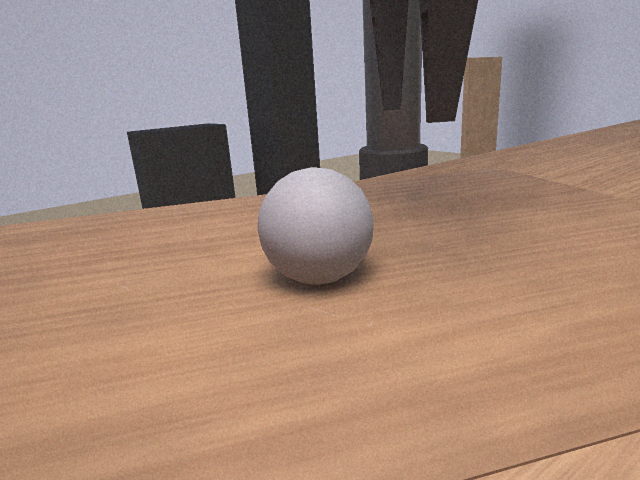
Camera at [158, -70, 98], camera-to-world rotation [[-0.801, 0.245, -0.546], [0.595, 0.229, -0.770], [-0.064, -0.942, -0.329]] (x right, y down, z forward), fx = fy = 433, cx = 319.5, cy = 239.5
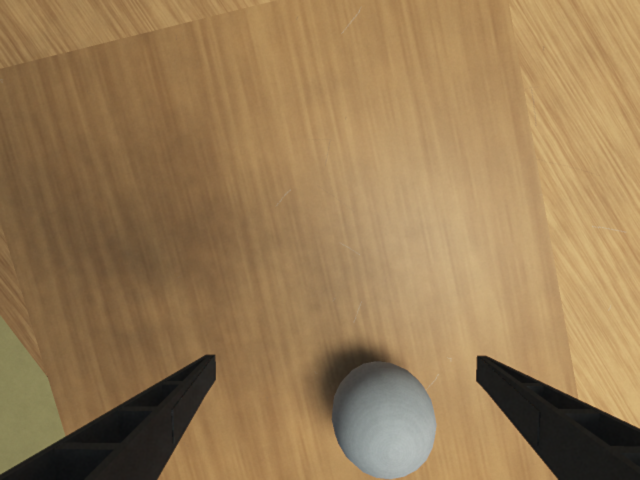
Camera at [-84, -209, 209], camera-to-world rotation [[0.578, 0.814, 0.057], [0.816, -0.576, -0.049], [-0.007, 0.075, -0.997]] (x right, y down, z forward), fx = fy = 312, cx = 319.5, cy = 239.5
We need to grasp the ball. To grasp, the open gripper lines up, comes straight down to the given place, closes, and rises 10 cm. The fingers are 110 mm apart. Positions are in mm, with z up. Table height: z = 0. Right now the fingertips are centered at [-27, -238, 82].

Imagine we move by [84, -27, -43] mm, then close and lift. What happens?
It slips out as the fingers close.

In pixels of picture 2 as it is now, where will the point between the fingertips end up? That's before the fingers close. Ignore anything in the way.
[384, 472]

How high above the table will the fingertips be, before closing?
39 mm
